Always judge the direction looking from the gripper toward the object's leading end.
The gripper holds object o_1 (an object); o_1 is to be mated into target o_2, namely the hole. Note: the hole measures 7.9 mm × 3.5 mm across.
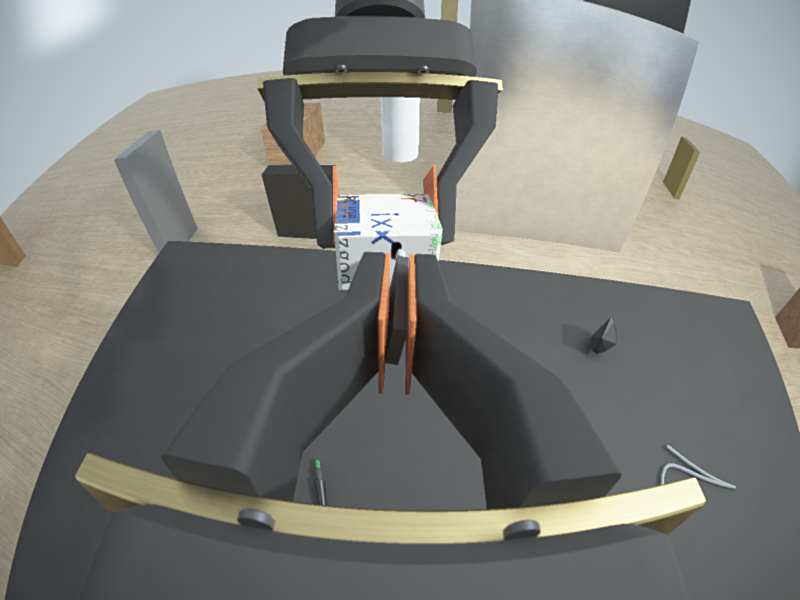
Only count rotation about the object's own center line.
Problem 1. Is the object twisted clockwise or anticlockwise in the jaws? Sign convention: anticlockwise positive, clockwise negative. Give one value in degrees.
-10
